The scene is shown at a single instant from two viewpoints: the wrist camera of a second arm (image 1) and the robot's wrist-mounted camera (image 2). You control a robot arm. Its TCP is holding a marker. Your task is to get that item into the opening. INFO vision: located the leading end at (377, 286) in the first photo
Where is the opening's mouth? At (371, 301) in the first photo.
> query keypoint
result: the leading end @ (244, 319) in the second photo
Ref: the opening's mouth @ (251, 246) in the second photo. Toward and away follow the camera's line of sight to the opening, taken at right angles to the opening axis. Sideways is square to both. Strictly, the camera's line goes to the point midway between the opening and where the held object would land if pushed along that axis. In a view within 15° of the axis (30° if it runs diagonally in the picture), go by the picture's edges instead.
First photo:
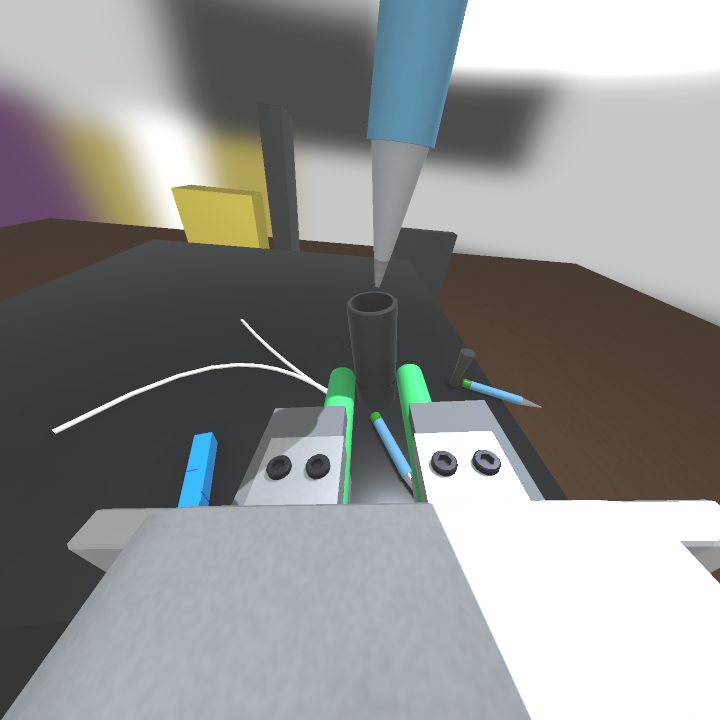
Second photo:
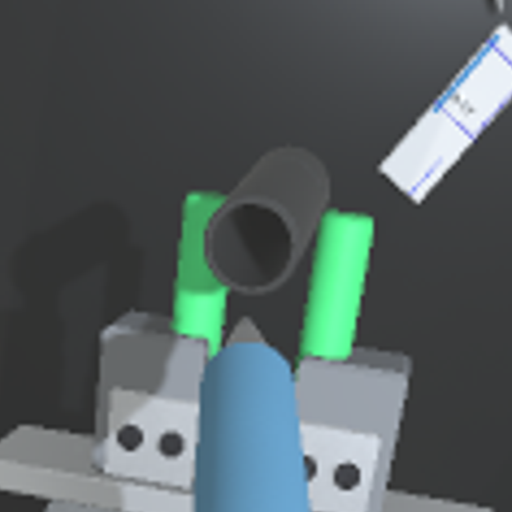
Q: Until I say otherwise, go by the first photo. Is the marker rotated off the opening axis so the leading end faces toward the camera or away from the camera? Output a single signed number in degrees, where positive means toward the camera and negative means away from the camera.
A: 1

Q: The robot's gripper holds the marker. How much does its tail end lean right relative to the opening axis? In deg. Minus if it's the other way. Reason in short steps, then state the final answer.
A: Leading end at (377, 286)
30 mm back along its center line: (405, 113)
If it were straight, that would be at (371, 112)
The difference has a component of 34.2 px right
At about 6.07 px/mm, that's 34.2 / 6.07 = 5.6 mm
Its tail end leans asin(5.6 / 30) = 11° that way, so its leading end points left
Final answer: 11

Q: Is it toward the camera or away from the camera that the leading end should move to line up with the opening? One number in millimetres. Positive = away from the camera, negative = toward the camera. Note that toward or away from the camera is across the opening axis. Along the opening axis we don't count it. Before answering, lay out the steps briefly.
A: The first photo: leading end at (377, 286), opening at (371, 301)
The second photo: leading end at (244, 319), opening at (251, 246)
Let g be the gap along the axis, d the offset away from the first photo's camera, and s the offset to the right in the first photo
s ≈ 1.6 mm
In the first photo it looks 3.6 mm out along the axis: 0.9 g + 0.44 d - 0.01 s = 3.6
In the second photo it looks 8.9 mm out along the axis: 0.3 g - 0.85 d - 0.43 s = 8.9
Solving: g = 8.1 mm, d = -8.4 mm
Final answer: 8.4
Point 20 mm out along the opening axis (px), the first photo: (367, 225)
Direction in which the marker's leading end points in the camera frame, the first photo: [-0.11, 0.77, 0.63]
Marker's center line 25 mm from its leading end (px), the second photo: (246, 383)
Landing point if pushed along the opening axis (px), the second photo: (254, 303)
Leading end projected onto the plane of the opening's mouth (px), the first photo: (378, 315)

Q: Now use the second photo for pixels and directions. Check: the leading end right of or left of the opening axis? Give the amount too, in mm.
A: 4.9 mm right

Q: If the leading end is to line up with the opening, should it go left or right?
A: Left
